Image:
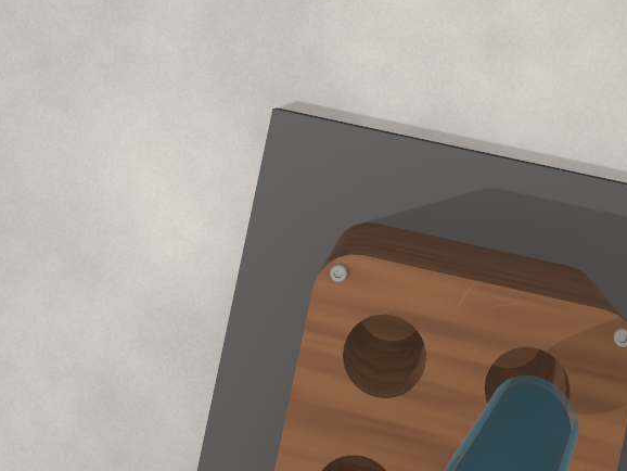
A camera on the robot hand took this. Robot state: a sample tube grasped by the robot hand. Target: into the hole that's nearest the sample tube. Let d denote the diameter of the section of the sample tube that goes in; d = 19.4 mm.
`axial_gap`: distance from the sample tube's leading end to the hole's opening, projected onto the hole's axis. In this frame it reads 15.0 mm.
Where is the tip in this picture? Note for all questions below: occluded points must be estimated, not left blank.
(533, 418)
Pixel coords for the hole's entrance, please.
(527, 389)
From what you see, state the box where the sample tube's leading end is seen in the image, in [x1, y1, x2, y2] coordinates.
[495, 378, 574, 459]
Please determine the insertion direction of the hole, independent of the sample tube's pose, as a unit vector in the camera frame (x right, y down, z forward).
[0.06, 0.01, 1.00]
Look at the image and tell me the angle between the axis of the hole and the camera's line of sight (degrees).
25
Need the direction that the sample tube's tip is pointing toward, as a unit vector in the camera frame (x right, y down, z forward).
[0.41, 0.03, 0.91]
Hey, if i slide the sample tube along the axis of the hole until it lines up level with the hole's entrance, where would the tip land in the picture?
(523, 387)
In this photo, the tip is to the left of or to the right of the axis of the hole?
Left
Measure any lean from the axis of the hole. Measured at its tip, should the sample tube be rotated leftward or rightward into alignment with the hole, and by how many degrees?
Leftward, 19°
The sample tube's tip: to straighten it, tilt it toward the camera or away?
Toward, by 8°.
